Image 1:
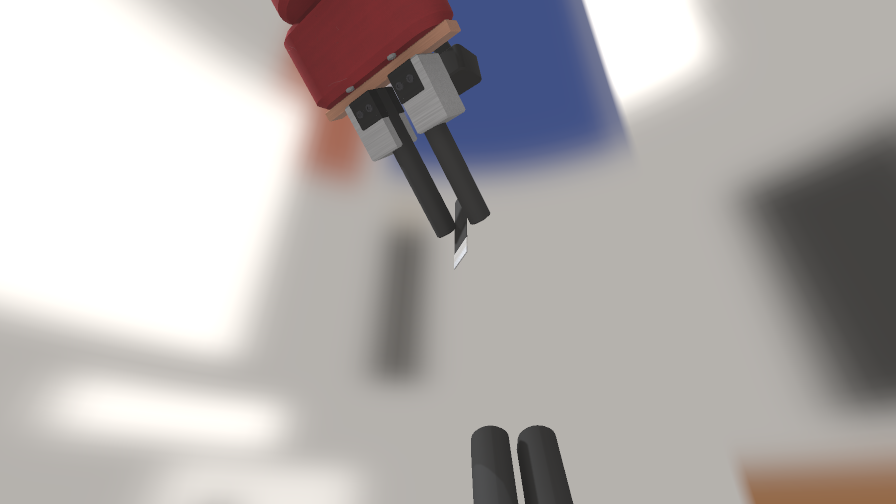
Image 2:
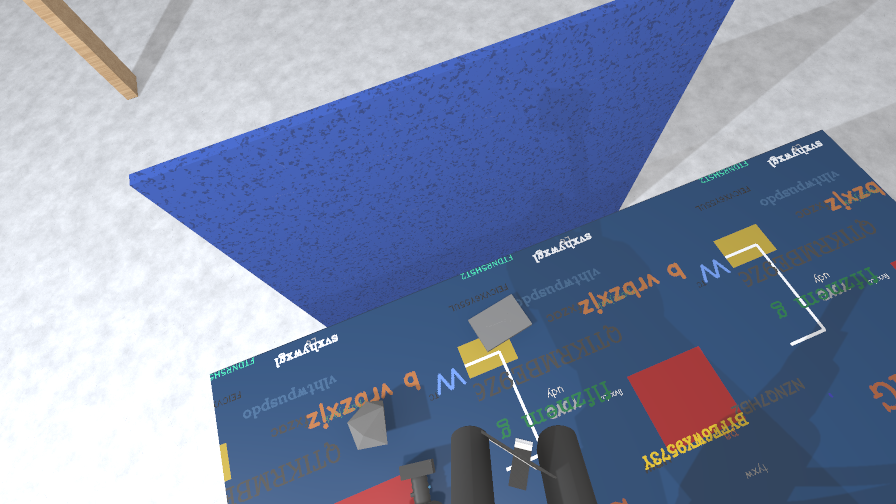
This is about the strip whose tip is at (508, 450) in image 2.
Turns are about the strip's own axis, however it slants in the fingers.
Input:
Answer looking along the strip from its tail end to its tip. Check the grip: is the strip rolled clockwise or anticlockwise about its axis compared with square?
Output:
Clockwise
